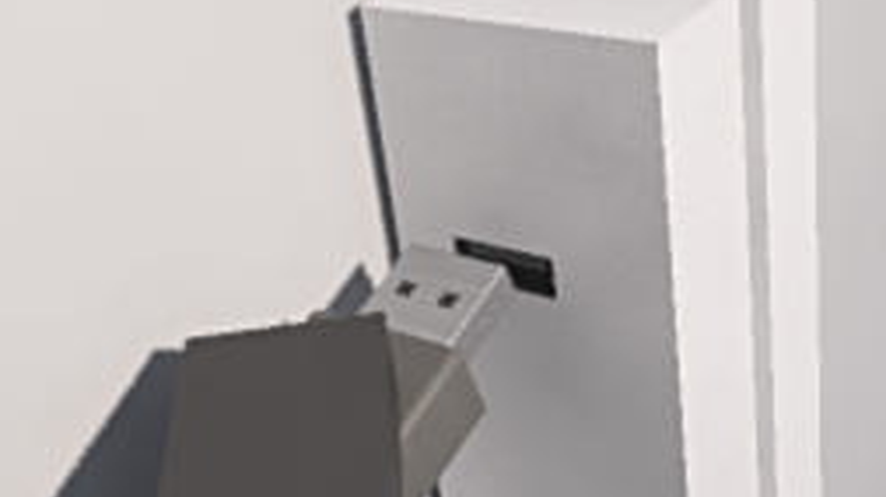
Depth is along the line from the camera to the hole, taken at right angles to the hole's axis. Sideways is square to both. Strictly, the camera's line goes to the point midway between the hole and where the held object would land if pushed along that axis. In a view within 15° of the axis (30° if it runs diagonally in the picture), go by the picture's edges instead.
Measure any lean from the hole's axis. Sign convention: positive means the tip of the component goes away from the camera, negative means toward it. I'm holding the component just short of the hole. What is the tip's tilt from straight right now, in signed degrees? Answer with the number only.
-14
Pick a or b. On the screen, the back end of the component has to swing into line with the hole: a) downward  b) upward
b
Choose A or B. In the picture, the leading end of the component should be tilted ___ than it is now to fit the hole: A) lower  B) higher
A
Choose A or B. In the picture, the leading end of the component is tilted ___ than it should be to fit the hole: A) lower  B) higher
B
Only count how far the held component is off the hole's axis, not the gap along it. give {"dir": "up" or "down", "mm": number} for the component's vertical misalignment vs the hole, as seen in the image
{"dir": "up", "mm": 2.6}
